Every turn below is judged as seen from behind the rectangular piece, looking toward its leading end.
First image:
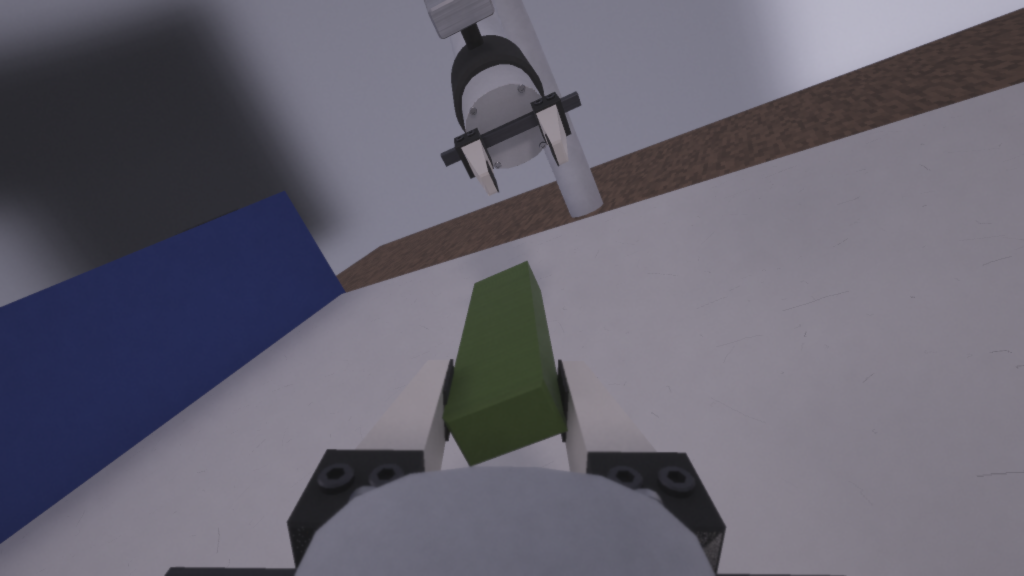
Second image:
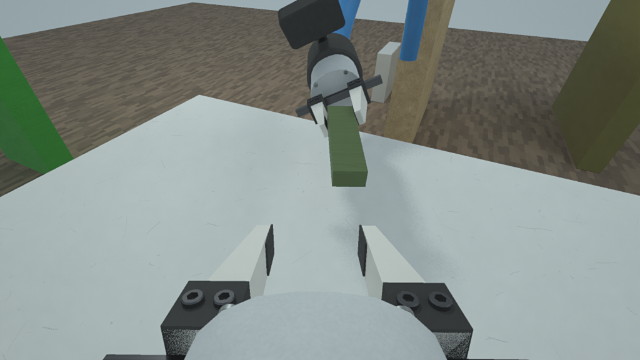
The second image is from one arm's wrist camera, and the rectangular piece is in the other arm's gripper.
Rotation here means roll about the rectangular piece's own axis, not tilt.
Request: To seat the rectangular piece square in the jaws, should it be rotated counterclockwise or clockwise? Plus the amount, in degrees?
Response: 24° clockwise

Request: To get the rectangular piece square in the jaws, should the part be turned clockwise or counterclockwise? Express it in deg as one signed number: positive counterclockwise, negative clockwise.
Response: -24
